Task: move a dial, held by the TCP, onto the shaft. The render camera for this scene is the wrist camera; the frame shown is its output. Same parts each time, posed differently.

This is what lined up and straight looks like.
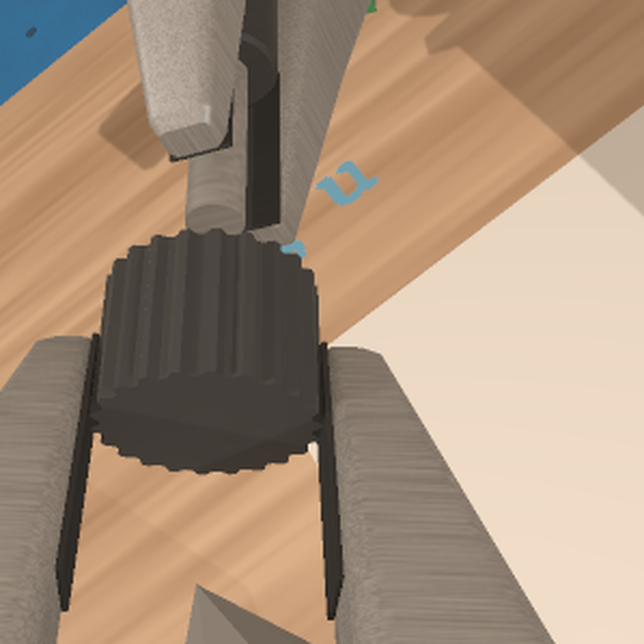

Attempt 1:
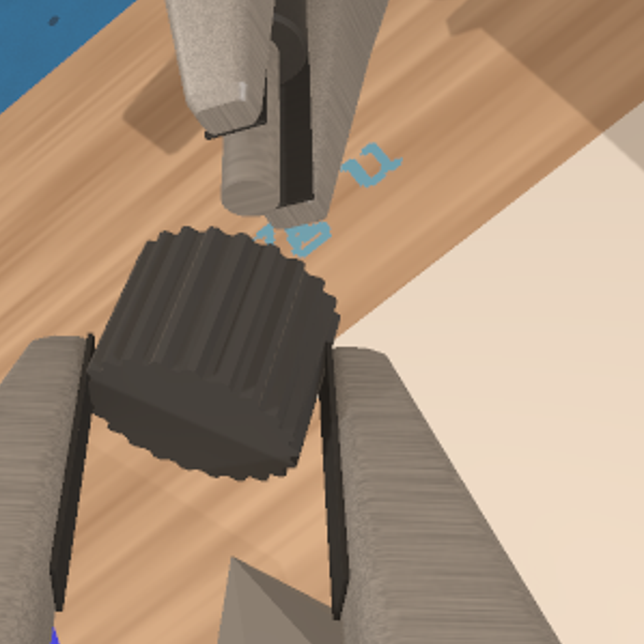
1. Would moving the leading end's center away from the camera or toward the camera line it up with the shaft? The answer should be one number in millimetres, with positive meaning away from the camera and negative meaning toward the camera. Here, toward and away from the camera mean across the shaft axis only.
0
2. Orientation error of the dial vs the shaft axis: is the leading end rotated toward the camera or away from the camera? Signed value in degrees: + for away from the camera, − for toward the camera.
0
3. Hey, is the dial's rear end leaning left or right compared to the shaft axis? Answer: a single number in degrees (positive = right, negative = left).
-17
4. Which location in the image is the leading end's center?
(237, 294)
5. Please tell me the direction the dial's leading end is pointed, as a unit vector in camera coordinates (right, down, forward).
[0.30, -0.75, 0.59]

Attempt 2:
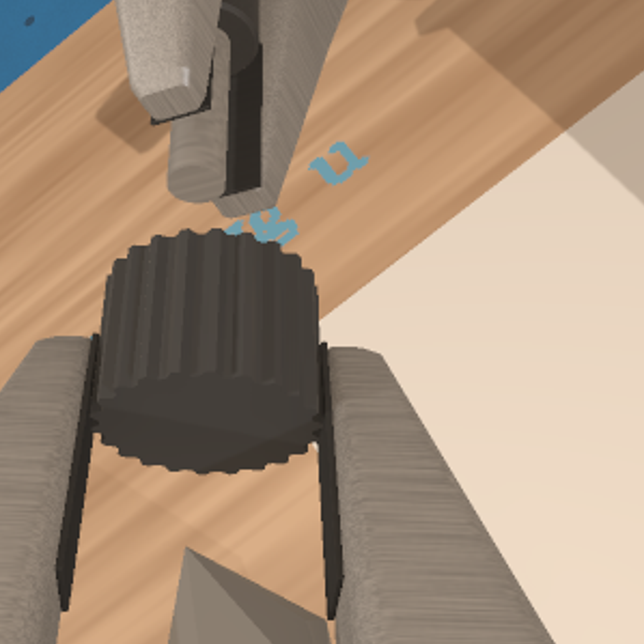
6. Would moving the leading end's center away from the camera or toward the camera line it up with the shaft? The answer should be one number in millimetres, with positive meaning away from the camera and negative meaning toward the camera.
0
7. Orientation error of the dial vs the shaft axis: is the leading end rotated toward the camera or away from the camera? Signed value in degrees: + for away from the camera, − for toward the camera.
0
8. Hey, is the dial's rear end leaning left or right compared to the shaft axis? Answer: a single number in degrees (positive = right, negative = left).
0
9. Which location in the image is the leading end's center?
(212, 290)
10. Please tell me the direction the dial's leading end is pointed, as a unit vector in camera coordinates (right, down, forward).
[0.02, -0.78, 0.62]

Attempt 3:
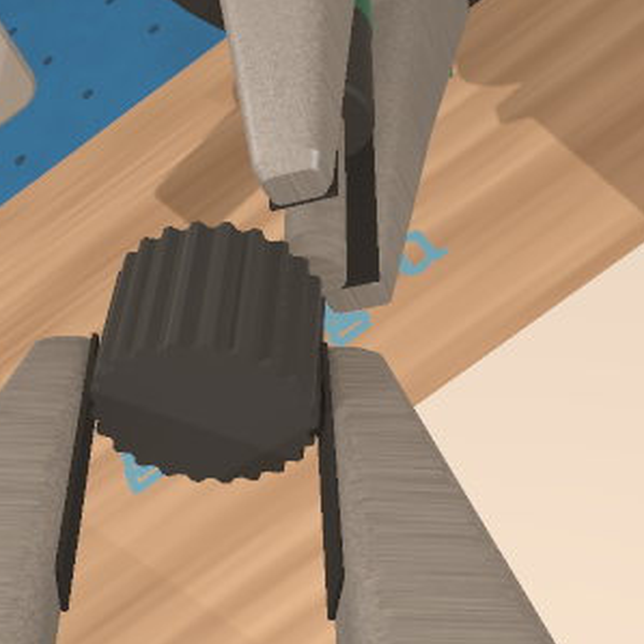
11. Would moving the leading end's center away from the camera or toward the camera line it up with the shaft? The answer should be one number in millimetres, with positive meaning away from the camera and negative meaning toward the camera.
-3
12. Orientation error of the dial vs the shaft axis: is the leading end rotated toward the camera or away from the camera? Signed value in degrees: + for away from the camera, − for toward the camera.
5
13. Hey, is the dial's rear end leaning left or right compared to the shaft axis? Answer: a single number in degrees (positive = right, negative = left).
-2
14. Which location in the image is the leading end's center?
(220, 296)
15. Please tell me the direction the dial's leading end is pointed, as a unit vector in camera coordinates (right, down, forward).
[0.10, -0.67, 0.73]

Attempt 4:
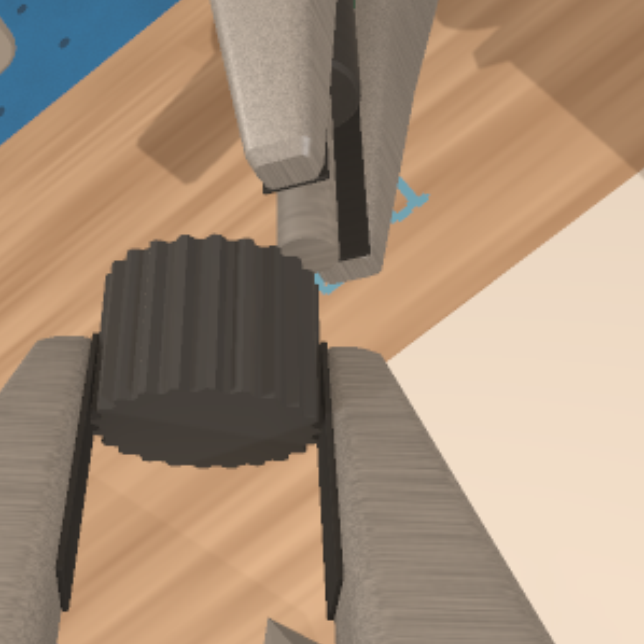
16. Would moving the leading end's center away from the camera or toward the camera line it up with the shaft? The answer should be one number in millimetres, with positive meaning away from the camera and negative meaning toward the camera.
1
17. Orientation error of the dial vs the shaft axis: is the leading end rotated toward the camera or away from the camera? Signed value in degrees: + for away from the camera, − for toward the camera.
-6
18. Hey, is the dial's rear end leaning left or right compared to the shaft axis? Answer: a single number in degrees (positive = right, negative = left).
0
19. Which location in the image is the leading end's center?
(211, 288)
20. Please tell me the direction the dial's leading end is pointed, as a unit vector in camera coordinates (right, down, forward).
[0.02, -0.84, 0.54]
